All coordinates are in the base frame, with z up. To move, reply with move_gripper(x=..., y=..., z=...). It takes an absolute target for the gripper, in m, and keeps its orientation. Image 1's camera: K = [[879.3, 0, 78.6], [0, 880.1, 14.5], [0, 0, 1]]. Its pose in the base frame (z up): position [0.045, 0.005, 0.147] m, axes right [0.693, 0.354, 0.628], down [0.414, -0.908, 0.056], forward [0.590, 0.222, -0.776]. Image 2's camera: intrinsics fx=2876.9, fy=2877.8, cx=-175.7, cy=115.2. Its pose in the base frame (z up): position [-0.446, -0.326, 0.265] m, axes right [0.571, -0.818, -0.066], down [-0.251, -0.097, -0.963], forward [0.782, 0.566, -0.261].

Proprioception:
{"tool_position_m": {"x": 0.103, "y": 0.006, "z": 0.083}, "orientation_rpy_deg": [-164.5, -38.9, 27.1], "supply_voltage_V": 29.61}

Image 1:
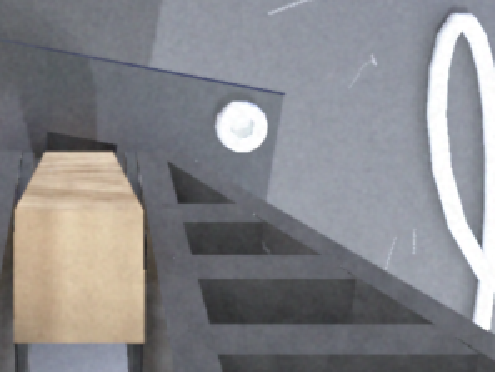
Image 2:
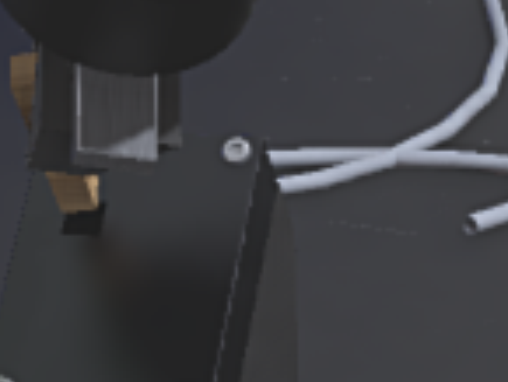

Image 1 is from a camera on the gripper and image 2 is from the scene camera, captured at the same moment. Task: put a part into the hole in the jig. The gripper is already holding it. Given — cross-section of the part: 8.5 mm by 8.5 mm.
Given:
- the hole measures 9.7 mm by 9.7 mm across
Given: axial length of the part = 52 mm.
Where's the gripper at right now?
{"x": 0.103, "y": 0.006, "z": 0.083}

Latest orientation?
[-164.5, -38.9, 27.1]

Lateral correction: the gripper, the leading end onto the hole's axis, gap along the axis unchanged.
move_gripper(x=0.102, y=0.007, z=0.083)
